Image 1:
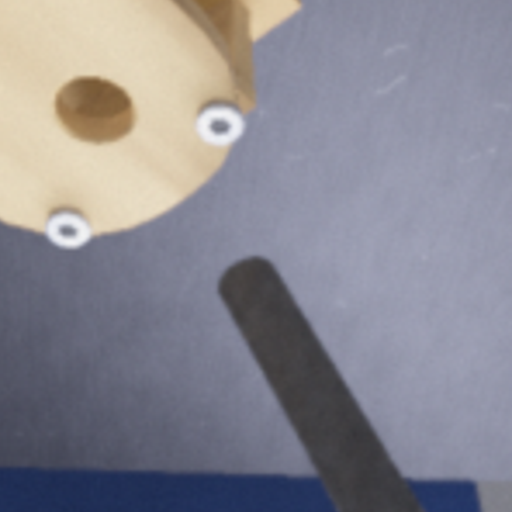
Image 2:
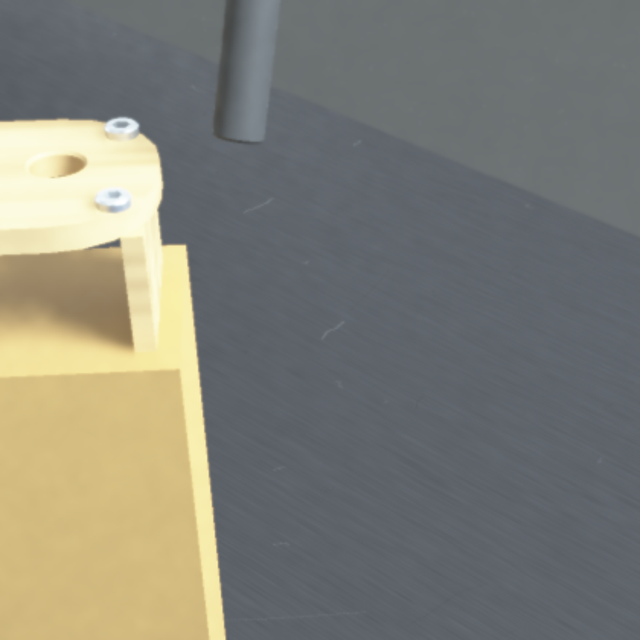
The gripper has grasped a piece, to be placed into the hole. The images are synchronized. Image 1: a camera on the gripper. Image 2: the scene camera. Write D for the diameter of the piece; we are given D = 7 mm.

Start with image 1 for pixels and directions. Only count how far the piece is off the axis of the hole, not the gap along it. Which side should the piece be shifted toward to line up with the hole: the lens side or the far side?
the lens side
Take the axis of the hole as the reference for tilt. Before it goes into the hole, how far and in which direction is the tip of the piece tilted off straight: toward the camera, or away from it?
4.2° away from the camera
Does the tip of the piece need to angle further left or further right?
Further right
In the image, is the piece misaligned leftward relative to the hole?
No
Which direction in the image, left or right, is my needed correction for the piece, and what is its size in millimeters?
Left, 15.7 mm
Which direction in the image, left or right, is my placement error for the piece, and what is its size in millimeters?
Right, 15.7 mm
